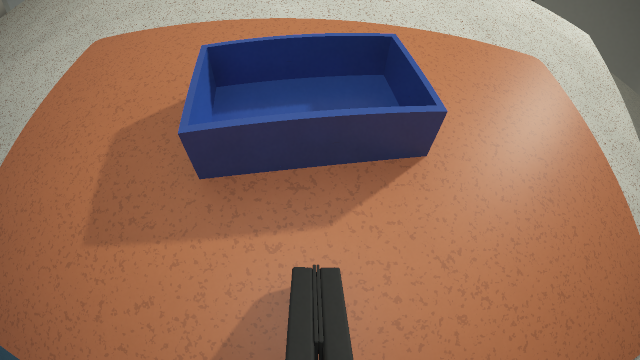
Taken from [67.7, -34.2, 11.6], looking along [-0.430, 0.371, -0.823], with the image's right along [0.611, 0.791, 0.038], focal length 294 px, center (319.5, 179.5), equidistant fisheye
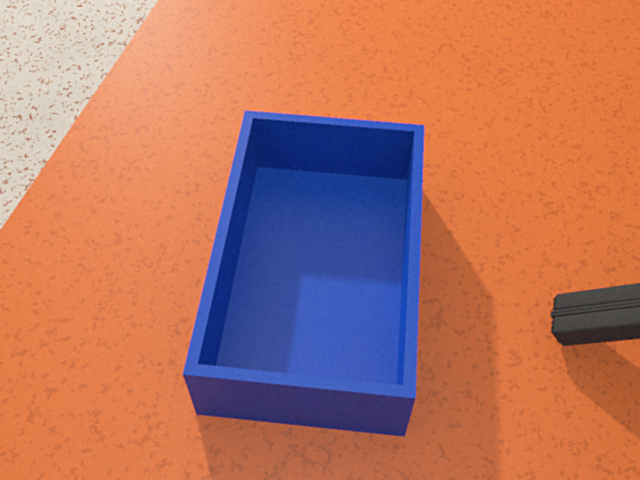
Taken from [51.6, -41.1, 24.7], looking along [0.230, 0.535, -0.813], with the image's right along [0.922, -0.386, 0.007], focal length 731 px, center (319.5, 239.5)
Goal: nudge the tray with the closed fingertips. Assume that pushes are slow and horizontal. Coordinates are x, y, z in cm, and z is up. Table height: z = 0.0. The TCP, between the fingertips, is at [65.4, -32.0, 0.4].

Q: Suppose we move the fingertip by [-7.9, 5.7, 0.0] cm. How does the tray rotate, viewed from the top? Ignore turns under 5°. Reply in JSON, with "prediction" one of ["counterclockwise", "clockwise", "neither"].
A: {"prediction": "neither"}

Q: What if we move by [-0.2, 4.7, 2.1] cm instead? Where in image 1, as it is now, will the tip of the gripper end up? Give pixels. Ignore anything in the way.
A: [411, 182]

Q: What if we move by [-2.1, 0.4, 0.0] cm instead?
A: [292, 230]

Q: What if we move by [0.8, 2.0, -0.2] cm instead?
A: [366, 261]
